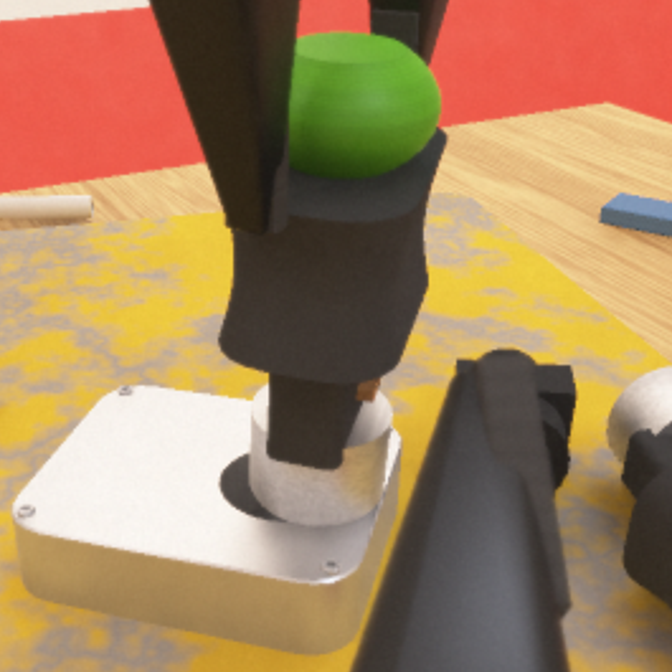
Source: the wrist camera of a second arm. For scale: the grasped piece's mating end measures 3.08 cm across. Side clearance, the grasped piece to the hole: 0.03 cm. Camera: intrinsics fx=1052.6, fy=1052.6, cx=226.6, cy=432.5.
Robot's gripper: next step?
Swing the grasped piece's top 3° further from the camera, pivoting on its tip. Shift the grasped piece 7.0 mm to the left and 2.8 mm further from the camera. Then guide it straight in.
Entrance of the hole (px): (285, 482)
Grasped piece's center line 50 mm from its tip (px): (330, 290)
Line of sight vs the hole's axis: 56°
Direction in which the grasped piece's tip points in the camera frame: [-0.01, 0.82, 0.57]
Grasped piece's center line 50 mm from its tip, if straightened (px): (321, 284)
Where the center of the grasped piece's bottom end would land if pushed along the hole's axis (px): (315, 489)
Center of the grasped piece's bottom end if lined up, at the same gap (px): (285, 478)
